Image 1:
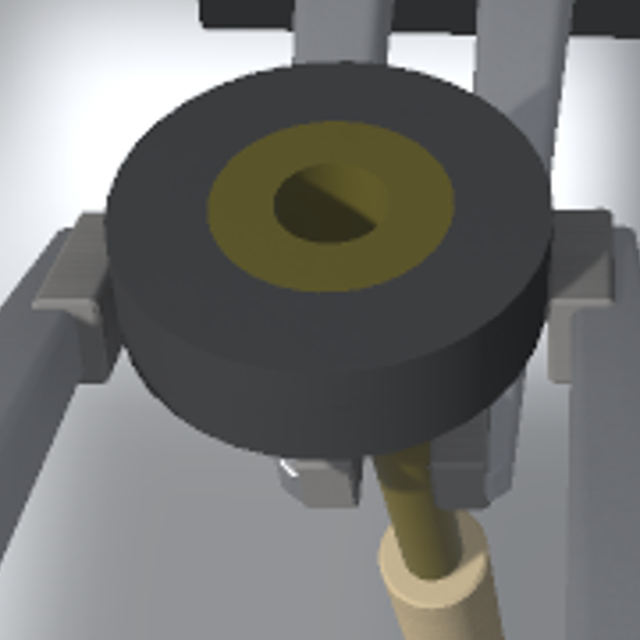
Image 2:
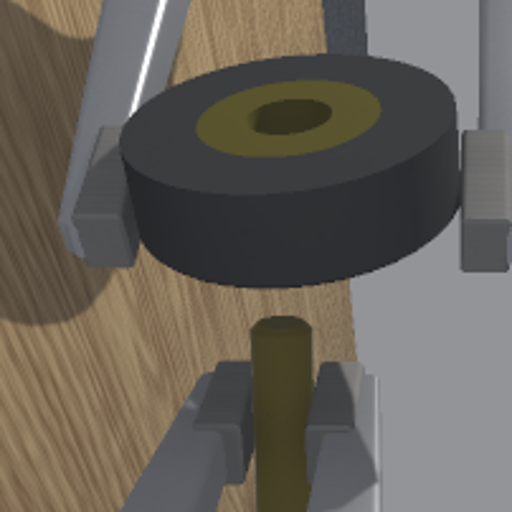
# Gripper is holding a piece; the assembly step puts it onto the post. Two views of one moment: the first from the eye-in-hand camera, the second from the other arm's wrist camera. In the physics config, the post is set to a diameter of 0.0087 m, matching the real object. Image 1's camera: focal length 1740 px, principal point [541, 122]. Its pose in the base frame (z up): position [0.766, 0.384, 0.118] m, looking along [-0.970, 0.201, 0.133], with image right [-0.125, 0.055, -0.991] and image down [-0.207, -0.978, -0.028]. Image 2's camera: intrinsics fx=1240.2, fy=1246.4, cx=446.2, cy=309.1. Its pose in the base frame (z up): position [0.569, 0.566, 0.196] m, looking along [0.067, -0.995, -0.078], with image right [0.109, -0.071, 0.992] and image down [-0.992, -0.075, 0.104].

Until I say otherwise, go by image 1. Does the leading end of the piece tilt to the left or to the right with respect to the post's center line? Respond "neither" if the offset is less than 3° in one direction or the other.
Left
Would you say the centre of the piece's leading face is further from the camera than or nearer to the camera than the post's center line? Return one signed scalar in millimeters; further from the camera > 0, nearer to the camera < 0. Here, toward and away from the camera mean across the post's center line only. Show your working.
Image 1: leading end at [336, 295], post at [386, 372]
Image 2: leading end at [302, 207], post at [281, 322]
Let g be the gap along the axis, d the offset away from image 1's camera, and s the offset to the right in image 1
s ≈ -2.9 mm
In image 1 it looks 9.0 mm out along the axis: 0.41 g + 0.91 d + 0.02 s = 9.0
In image 2 it looks 15.4 mm out along the axis: 0.96 g - 0.27 d - 0.04 s = 15.4
Solving: g = 16.6 mm, d = 2.5 mm
Final answer: 2.5
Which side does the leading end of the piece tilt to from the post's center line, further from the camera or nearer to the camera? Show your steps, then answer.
Leading end at [336, 295]
10 mm back along its center line: [332, 226]
If it were straight, that would be at [323, 250]
The difference has a component of 23.3 px further from the camera
At about 8.9 px/mm, that's 23.3 / 8.9 = 2.6 mm
Its rear end leans asin(2.6 / 10) = 15° that way, so its leading end points nearer to the camera
Final answer: Nearer
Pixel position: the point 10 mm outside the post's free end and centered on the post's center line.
[376, 335]
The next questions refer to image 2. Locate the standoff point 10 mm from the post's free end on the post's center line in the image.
[279, 252]
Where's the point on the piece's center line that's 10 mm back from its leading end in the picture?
[292, 139]
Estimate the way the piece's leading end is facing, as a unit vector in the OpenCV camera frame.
[0.07, 0.84, 0.54]
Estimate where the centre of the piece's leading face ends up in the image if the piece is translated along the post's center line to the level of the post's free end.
[304, 325]
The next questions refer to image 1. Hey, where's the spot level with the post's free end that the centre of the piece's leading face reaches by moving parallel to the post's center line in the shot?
[355, 360]
